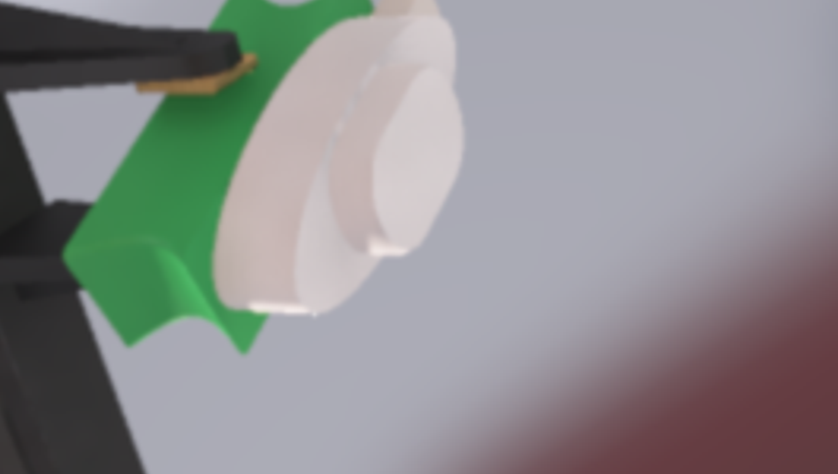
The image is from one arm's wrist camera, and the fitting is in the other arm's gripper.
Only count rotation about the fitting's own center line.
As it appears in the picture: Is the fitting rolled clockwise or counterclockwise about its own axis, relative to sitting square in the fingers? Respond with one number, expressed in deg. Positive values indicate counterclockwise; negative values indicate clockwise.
20

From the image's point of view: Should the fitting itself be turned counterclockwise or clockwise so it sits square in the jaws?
Clockwise

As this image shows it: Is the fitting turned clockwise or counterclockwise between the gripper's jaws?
Counterclockwise

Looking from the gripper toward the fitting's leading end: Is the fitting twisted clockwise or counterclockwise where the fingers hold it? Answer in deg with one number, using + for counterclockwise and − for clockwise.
-20
